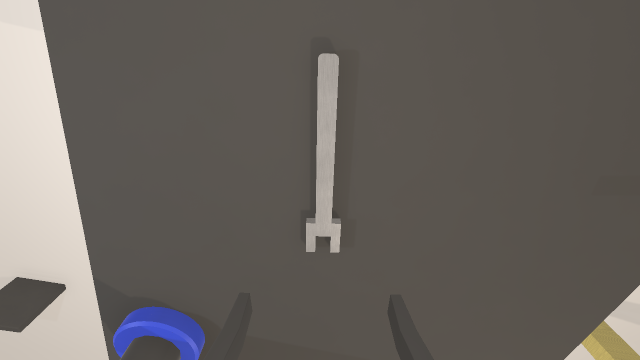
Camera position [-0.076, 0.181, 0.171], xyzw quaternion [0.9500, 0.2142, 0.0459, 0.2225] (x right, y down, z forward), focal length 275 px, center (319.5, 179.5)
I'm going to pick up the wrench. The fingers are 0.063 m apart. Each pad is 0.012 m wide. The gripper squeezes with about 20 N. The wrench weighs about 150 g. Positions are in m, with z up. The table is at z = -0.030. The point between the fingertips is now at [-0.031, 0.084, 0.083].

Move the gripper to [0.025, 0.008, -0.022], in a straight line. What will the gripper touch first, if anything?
Nothing
